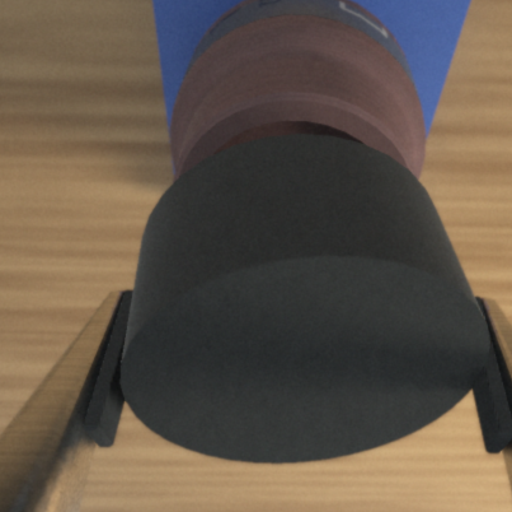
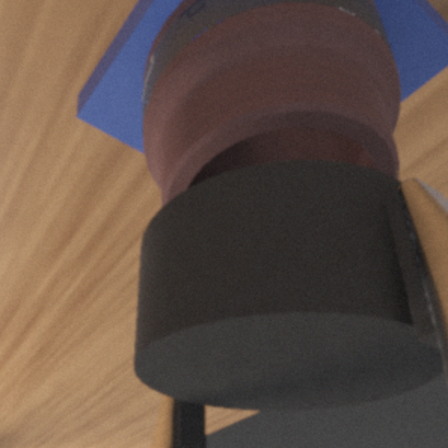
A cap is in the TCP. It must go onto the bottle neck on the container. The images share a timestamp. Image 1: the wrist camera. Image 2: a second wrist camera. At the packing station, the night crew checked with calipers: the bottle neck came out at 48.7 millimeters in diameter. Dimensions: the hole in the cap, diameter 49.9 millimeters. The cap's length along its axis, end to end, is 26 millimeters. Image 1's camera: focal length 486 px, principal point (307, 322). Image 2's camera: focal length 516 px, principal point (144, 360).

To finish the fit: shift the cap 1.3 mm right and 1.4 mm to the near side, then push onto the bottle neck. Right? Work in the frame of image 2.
Not yet. That move goes the wrong way. Tilt the cap's rear end 5 degrees right and 5 degrees to the near side, pivoting on its leading end. Move the cap 1.3 mm right and 1.4 mm to the far side. Then push it straight on.
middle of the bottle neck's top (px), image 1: (296, 216)
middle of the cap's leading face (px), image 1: (294, 270)
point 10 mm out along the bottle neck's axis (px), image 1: (294, 250)
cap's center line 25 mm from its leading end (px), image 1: (309, 385)
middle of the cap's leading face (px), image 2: (275, 253)
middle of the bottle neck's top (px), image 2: (275, 205)
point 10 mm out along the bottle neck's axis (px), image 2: (281, 243)
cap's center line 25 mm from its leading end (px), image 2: (280, 371)
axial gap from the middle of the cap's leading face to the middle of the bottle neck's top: 13.2 mm
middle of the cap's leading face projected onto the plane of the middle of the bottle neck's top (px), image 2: (268, 202)
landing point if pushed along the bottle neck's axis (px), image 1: (296, 223)

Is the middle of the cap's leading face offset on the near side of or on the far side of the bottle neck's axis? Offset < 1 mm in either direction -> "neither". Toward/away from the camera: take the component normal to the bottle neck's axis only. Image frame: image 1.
far side

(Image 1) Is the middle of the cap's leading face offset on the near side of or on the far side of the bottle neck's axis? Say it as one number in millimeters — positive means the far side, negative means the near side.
2.0
